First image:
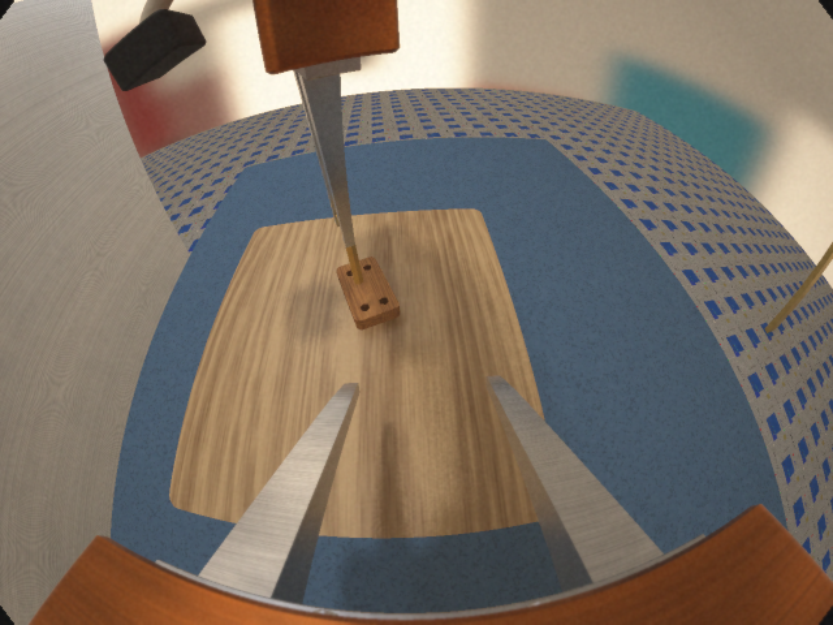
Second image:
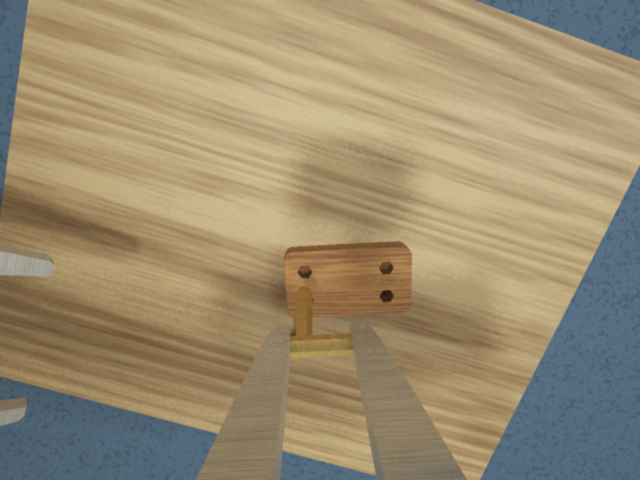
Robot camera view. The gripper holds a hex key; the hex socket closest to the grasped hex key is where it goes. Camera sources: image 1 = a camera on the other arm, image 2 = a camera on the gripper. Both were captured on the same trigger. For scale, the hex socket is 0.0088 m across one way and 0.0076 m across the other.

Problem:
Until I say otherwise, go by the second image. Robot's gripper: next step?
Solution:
It's lined up and straight, so push it straight in.

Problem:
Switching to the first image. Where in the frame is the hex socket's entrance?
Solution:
[364, 307]

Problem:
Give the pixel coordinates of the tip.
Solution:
[358, 281]

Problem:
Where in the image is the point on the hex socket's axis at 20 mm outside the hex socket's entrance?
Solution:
[361, 291]

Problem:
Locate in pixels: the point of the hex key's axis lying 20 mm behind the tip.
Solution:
[354, 262]

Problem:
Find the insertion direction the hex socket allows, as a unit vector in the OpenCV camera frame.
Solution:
[0.03, 0.63, 0.78]

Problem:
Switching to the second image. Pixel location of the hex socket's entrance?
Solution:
[304, 272]

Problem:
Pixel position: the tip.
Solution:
[304, 292]

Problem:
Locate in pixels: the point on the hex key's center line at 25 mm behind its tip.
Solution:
[303, 314]

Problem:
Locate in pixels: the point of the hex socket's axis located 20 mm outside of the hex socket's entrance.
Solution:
[304, 284]

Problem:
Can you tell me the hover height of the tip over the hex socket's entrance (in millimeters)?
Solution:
31.2 mm

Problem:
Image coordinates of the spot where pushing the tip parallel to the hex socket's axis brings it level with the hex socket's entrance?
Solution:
[305, 272]

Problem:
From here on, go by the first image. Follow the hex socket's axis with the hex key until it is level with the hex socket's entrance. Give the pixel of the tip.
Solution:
[365, 307]

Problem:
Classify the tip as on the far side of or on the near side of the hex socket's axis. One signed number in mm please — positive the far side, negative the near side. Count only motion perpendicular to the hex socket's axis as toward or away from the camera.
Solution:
+0.2
